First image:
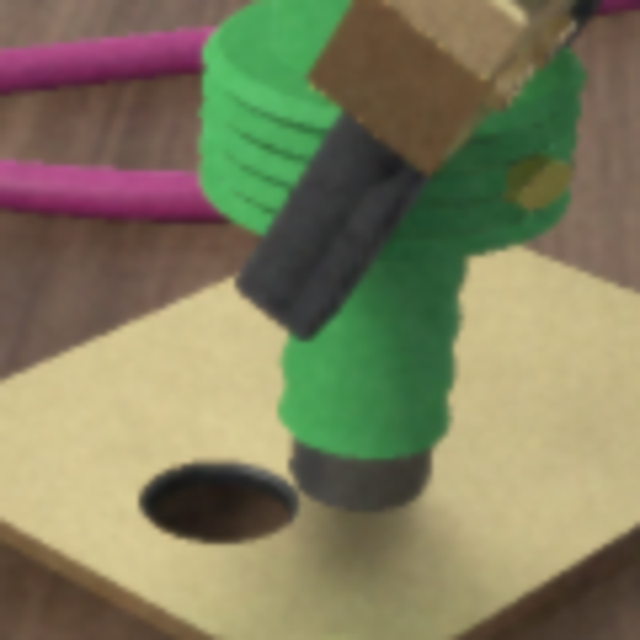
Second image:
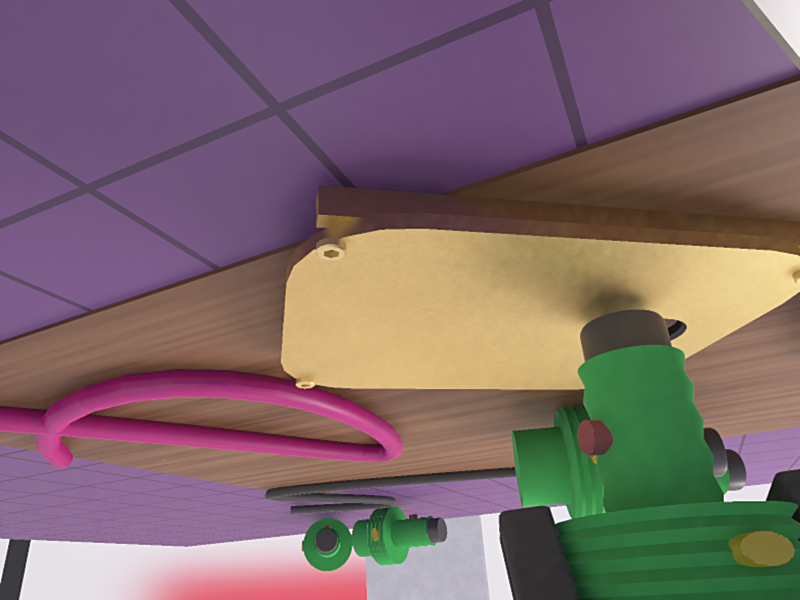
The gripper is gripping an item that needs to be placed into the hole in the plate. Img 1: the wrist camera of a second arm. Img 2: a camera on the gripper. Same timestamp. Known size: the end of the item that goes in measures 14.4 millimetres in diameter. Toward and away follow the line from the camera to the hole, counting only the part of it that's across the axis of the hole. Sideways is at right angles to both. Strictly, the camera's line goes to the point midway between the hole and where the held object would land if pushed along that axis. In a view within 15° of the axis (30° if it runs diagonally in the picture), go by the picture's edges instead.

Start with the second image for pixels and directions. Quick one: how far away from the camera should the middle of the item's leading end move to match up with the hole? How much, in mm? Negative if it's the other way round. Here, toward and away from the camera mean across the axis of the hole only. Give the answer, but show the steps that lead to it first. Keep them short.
The second image: tip at [620, 326], hole at [641, 335]
The first image: tip at [359, 477], hole at [219, 501]
Let g be the gap along the axis, d the offset away from the second image's camera, and s the offset to the right in the second image
s ≈ -3.2 mm
In the second image it looks -2.3 mm out along the axis: 0.94 g + 0.33 d = -2.3
In the first image it looks 14.2 mm across the axis (right is positive): -0.99 d - 0.13 s = 14.2
Solving: g = 2.4 mm, d = -13.9 mm
Answer: 13.9
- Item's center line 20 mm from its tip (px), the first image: [374, 298]
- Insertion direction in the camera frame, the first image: [-0.02, 0.81, 0.59]
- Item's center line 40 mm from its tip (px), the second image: [679, 575]
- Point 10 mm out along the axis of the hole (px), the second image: [654, 384]
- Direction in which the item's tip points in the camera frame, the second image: [-0.04, -0.89, 0.45]
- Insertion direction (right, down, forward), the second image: [-0.06, -0.90, 0.44]
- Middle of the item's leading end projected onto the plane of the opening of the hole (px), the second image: [617, 314]
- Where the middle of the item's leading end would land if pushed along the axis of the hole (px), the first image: [358, 497]
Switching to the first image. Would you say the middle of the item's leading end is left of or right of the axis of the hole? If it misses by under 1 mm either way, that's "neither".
Right
